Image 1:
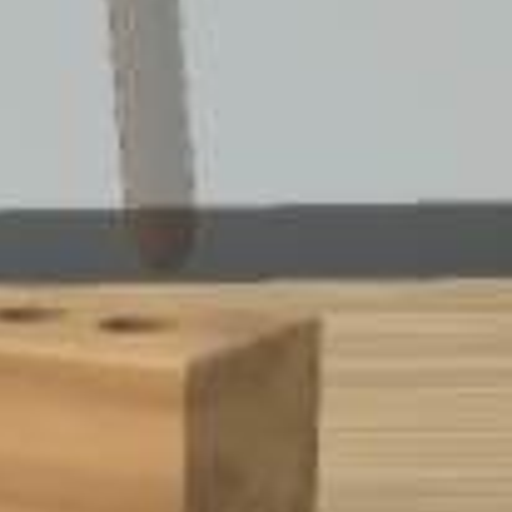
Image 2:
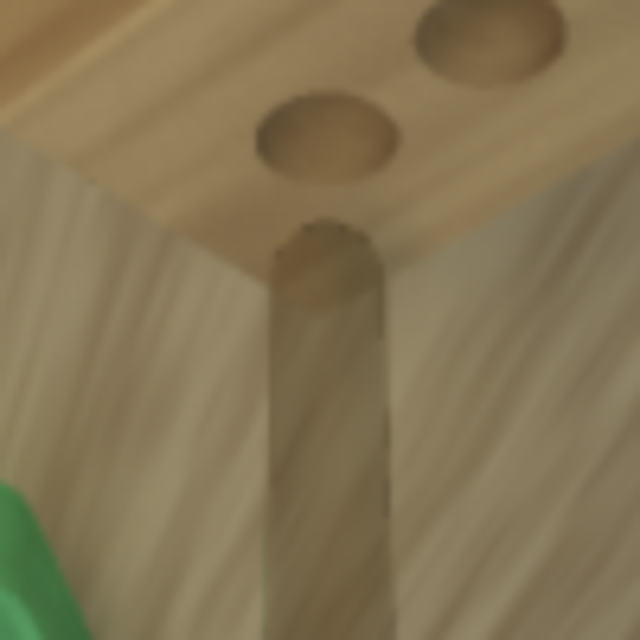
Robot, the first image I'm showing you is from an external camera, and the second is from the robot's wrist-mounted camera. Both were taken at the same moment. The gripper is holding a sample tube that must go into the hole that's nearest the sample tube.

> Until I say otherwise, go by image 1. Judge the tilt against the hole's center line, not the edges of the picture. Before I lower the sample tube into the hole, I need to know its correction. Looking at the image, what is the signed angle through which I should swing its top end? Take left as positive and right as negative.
-5°
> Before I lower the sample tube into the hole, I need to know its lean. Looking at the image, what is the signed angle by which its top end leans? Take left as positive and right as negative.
5°
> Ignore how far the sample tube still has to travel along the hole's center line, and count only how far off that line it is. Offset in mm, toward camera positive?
-0.8 mm
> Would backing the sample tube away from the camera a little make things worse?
Yes
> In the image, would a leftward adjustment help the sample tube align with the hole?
Yes
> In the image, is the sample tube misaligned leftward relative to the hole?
No
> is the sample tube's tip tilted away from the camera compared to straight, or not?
yes
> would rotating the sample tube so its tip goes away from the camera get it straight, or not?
no
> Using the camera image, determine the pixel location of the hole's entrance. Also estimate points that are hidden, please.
(139, 325)
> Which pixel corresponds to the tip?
(165, 273)
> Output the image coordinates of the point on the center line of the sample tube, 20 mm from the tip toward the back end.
(152, 107)
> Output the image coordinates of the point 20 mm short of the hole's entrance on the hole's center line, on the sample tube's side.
(142, 158)
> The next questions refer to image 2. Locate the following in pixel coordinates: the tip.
(326, 237)
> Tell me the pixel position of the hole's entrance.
(327, 140)
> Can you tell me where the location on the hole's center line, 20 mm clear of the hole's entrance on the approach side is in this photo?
(329, 380)
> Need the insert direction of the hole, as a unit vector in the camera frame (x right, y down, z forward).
[0.00, -0.91, 0.42]
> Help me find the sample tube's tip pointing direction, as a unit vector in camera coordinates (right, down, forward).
[0.00, -0.86, 0.51]
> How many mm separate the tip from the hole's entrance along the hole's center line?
6.0 mm
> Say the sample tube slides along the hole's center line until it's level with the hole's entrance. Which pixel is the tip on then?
(326, 168)
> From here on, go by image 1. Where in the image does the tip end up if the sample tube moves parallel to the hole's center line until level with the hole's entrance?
(164, 323)
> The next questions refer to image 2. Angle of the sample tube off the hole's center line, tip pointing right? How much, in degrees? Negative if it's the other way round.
0
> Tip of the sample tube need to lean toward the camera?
Yes
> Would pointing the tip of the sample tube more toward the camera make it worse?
No
